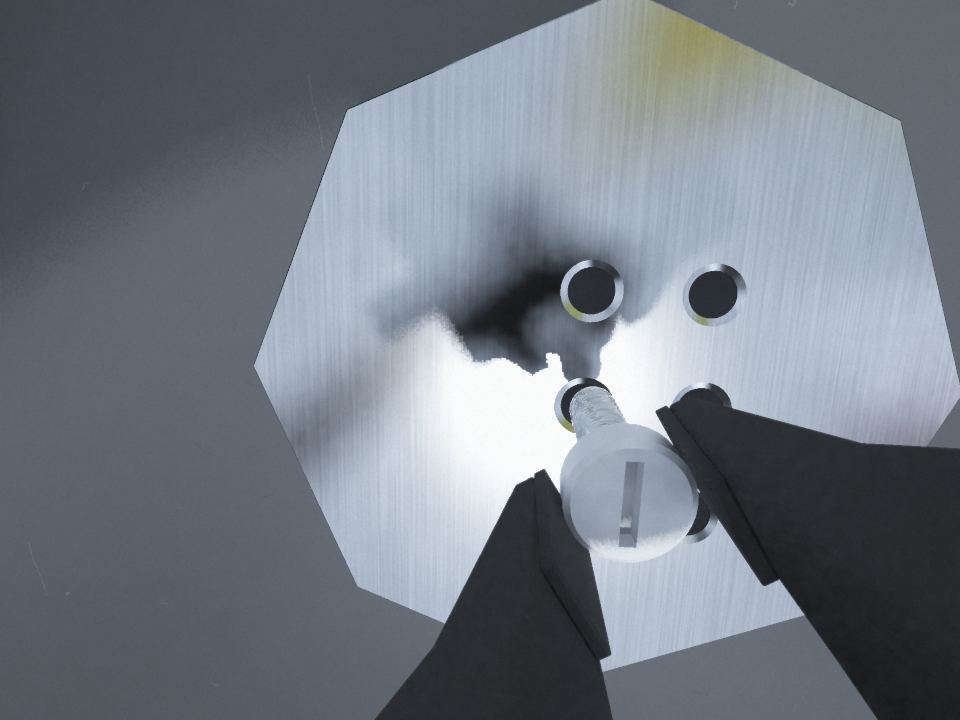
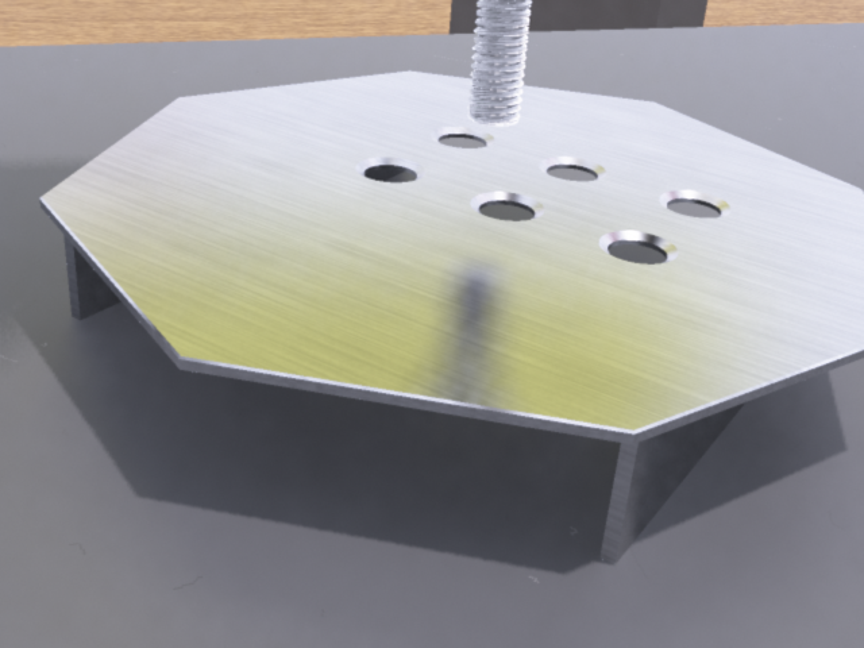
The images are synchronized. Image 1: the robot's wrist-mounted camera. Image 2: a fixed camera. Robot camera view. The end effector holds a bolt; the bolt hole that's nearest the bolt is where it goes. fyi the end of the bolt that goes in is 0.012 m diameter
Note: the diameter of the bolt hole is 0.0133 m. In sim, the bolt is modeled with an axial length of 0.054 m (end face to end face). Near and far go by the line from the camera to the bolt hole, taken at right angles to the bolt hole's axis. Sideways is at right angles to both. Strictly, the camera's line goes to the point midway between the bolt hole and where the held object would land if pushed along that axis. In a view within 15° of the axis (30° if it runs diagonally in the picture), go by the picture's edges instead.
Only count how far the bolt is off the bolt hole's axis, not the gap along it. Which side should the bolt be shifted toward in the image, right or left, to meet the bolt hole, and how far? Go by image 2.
Right, 5.4 mm
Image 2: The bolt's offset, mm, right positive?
-5.4 mm
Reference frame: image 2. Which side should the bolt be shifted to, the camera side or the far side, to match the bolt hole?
The camera side, 2.4 mm.
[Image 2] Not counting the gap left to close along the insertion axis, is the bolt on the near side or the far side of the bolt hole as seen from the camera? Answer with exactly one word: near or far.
far
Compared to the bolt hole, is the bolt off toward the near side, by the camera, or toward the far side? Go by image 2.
Toward the far side, 2.4 mm.
